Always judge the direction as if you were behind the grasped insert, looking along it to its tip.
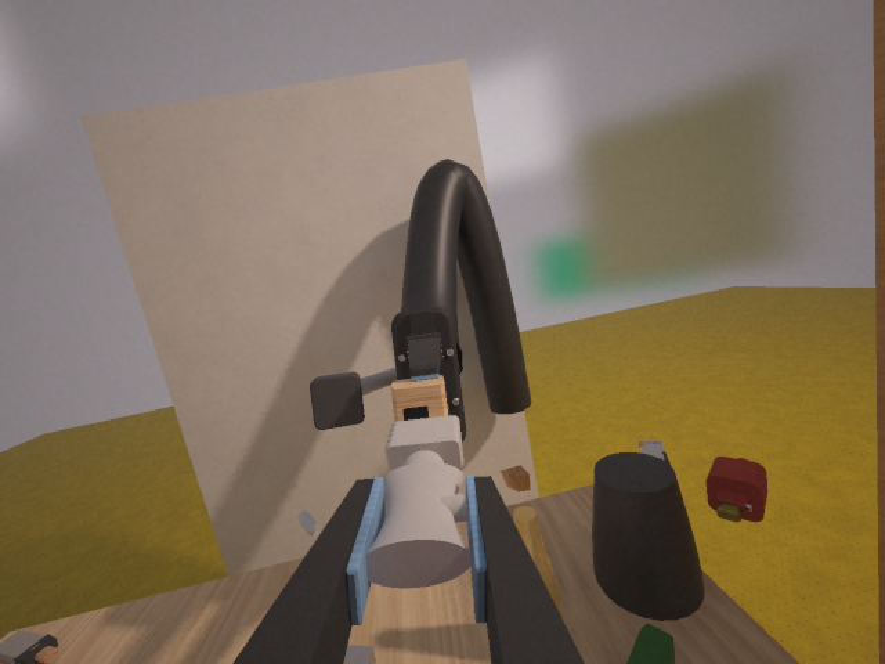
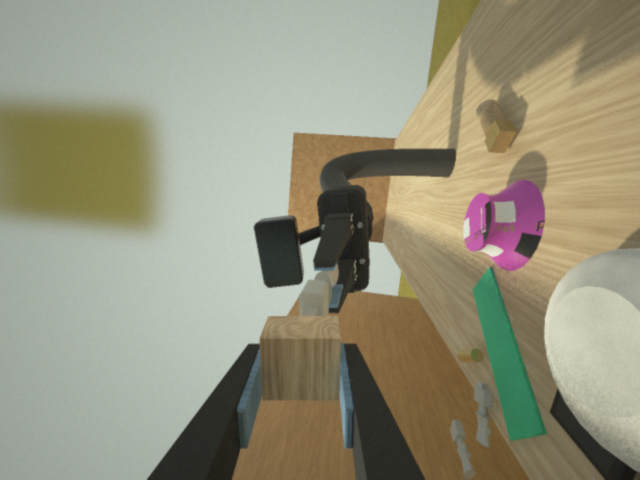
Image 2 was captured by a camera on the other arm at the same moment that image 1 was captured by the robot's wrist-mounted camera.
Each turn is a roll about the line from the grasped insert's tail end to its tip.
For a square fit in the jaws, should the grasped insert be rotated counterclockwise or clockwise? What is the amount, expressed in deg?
Clockwise, 5°
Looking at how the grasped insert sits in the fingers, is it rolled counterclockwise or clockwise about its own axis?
Counterclockwise
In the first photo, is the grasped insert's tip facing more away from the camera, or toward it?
Away
